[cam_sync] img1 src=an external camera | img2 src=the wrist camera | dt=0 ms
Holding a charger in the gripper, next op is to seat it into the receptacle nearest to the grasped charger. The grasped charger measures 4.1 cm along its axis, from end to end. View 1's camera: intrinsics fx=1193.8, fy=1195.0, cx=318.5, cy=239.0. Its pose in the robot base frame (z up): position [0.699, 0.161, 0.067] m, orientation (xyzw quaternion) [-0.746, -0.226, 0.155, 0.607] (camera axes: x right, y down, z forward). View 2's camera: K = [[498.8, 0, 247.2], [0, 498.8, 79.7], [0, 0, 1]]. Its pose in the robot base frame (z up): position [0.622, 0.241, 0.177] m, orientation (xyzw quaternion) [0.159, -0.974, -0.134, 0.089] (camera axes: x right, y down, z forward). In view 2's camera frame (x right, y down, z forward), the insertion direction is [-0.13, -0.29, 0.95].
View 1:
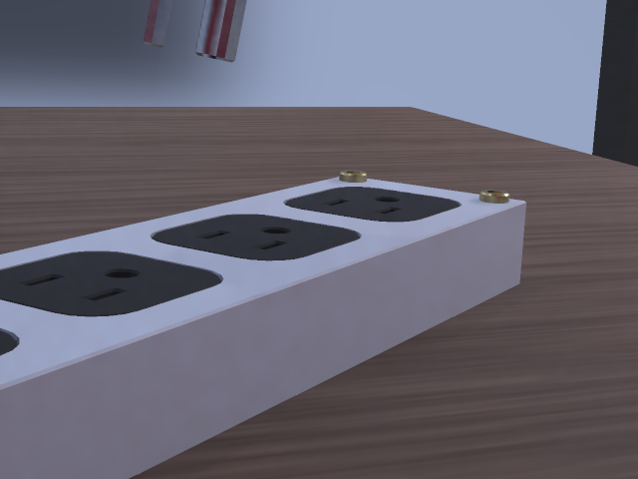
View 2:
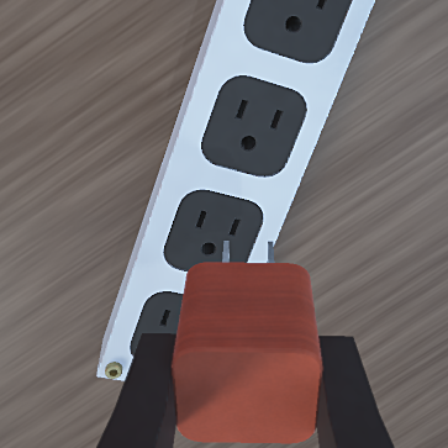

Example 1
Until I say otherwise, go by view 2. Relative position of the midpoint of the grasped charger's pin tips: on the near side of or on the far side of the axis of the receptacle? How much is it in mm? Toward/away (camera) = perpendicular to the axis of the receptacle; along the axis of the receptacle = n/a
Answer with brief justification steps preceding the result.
View 2: leading end at x=248, y=262, receptacle at x=213, y=235
View 1: leading end at x=198, y=55, receptacle at x=257, y=235
Let g be the gap along the axis, d the offset away from view 2's camera, and s the offset to the right in view 2
s ≈ 9.7 mm
In view 2 it looks 8.9 mm out along the axis: 0.56 g + 0.83 d - 0.04 s = 8.9
In view 1 it looks 30.2 mm out along the axis: 0.98 g + 0.21 d + 0.03 s = 30.2
Solving: g = 32.9 mm, d = -11.0 mm
=> Near side, 11.0 mm
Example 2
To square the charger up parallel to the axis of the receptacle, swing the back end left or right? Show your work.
Leading end at x=248, y=262
30 mm back along its center line: x=247, y=354
If it were straight, that would be at x=265, y=342
The difference has a component of 19.3 px left
At about 4.19 px/mm, that's 19.3 / 4.19 = 4.6 mm
Its back end leans asin(4.6 / 30) = 9° that way, so its leading end points right
=> Right
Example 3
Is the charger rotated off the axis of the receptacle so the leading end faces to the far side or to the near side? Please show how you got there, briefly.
If it were straight, the charger would be seen about 38° from end-on
It's seen about 44° from end-on
Its back end leans 44 - 38 = 6° to the far side, so its leading end points to the near side
=> Near side
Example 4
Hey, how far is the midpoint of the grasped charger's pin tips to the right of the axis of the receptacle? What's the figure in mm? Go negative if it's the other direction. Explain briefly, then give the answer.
Leading end at x=248, y=262, receptacle at x=213, y=235
Gap along the axis ≈ 33.2 mm
Pushed straight in, it lands at x=236, y=203
Its miss has a component of 27.1 px right
Scale that way ≈ 2.78 px/mm
Offset = 27.1 / 2.78 = 9.7 mm
=> 9.7
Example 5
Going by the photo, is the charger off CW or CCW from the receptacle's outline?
It's off 20° CCW.
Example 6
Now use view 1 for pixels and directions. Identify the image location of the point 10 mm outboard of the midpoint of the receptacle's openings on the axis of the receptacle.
x=259, y=181
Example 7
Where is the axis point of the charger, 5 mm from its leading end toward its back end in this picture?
x=203, y=26
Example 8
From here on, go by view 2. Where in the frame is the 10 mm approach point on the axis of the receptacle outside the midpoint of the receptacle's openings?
x=215, y=252
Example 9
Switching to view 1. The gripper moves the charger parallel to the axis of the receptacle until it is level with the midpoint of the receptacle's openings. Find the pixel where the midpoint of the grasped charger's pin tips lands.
x=194, y=245
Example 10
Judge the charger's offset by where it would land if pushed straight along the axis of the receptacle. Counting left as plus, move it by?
-11.4 mm
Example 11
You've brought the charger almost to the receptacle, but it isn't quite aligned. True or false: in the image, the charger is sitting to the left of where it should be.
True
